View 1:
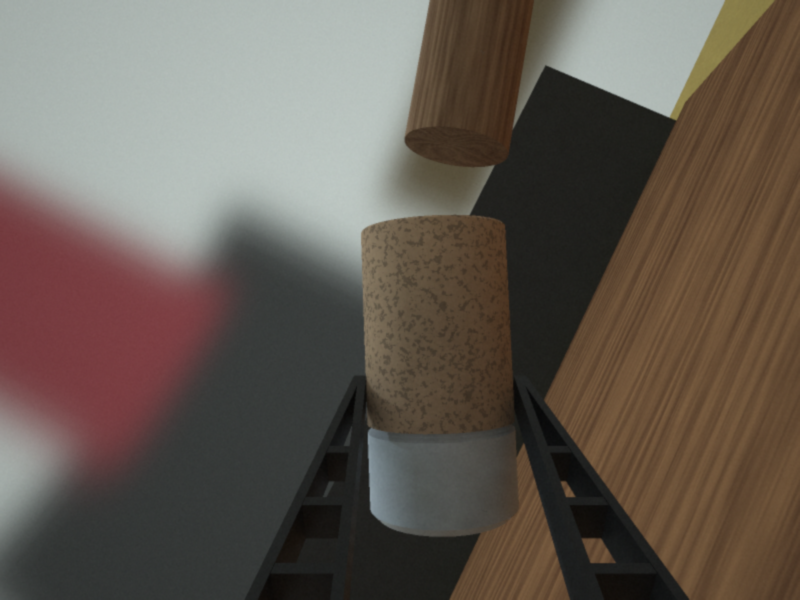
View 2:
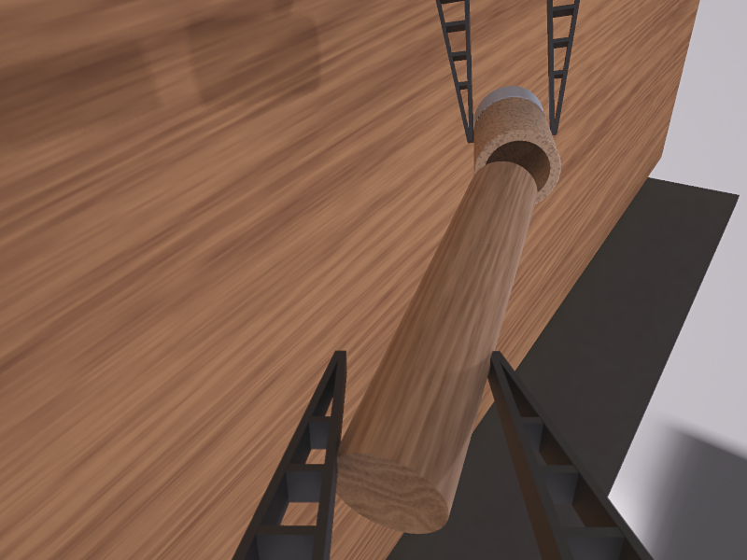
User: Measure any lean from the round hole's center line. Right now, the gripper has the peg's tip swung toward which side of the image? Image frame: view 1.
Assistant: Left
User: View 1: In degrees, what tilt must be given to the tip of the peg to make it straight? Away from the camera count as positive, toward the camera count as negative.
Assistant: +2°
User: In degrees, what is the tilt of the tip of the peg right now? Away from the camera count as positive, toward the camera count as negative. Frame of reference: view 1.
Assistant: -2°
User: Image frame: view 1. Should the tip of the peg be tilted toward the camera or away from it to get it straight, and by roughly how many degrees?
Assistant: Away from the camera, 2°
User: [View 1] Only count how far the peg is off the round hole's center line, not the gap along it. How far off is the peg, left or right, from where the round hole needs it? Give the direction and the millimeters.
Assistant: 5 mm right
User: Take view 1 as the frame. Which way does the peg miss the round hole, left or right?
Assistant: right
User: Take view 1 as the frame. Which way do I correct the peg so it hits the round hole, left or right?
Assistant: left
